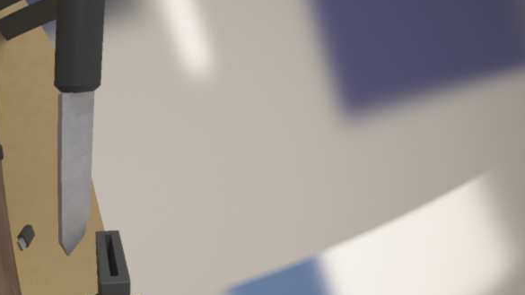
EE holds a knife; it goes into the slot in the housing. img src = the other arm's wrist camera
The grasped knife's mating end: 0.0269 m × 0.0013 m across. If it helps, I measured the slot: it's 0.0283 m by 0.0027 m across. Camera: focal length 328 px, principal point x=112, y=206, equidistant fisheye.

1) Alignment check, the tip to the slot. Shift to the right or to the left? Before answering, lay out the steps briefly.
Tip at x=76, y=245, slot at x=110, y=253
Gap along the axis ≈ 3.9 mm
Pushed straight in, it lands at x=76, y=254
Its miss has a component of 34.1 px to the left
Scale that way ≈ 2.78 px/mm
Offset = 34.1 / 2.78 = 12.3 mm
=> right
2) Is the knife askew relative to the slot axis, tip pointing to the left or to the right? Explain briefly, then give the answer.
Tip at x=76, y=245
50 mm back along its center line: x=78, y=100
If it were straight, that would be at x=67, y=100
The difference has a component of 10.5 px to the right
At about 3.3 px/mm, that's 10.5 / 3.3 = 3.2 mm
Its back end leans asin(3.2 / 50) = 4° that way, so its tip points to the left
=> left
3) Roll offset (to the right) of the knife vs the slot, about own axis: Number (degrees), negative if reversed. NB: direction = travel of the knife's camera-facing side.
-21
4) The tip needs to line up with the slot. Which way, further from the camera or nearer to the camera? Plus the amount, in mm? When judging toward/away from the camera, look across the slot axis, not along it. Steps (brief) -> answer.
Tip at x=76, y=245, slot at x=110, y=253
Gap along the axis ≈ 3.9 mm
Pushed straight in, it lands at x=76, y=254
Its miss has a component of 0.2 px nearer to the camera
Scale that way ≈ 1.47 px/mm
Offset = 0.2 / 1.47 = 0.1 mm
=> 0.1 mm further
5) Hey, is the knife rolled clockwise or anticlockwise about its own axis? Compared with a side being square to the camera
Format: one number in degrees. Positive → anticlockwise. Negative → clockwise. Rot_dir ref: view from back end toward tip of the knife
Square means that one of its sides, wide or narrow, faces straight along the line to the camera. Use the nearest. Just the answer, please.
-21
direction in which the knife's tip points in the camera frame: [-0.05, 0.92, 0.39]
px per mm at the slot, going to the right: 2.8
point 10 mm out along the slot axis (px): x=110, y=228
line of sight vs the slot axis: 58°
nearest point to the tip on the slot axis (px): x=110, y=243
